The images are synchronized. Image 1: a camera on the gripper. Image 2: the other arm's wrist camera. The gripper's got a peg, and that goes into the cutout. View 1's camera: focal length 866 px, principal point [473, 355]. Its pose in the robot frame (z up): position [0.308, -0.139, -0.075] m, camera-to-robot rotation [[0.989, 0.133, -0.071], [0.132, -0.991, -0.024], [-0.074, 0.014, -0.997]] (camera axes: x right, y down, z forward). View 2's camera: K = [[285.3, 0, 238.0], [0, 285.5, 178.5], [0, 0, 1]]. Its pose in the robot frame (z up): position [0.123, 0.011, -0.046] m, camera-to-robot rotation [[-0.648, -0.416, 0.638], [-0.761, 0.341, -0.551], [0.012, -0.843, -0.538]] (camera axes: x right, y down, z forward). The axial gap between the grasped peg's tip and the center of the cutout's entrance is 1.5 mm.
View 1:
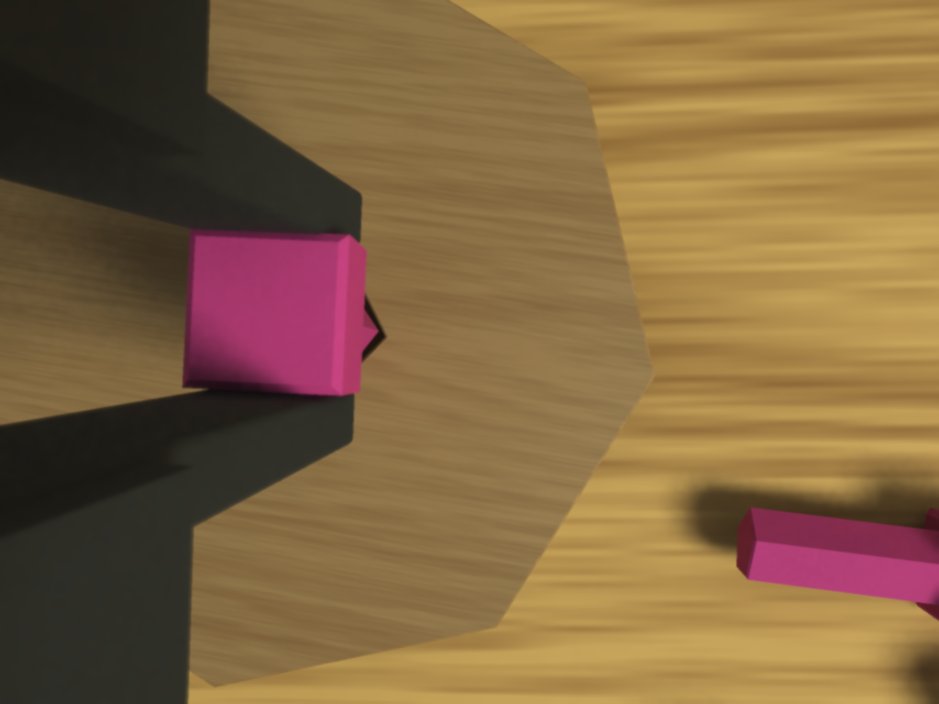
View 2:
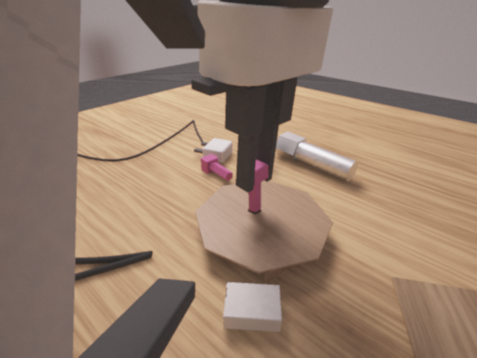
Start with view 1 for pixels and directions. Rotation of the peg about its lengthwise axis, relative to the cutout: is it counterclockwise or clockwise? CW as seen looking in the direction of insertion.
Counterclockwise
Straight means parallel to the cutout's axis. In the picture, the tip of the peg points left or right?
left
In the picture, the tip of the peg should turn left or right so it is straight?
right
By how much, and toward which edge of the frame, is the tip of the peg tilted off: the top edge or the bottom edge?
1.5° toward the bottom edge
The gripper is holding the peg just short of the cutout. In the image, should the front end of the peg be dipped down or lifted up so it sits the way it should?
up
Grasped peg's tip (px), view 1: [340, 329]
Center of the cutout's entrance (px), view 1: [342, 329]
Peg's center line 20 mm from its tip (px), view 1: [315, 323]
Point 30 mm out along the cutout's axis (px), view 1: [292, 326]
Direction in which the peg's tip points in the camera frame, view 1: [0.02, 0.01, 1.00]
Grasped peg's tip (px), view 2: [254, 208]
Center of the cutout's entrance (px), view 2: [254, 209]
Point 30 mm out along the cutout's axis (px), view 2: [255, 183]
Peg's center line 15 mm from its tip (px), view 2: [254, 195]
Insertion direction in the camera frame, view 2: [-0.01, 0.84, 0.54]
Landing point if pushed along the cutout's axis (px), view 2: [254, 209]
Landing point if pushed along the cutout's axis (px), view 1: [342, 329]
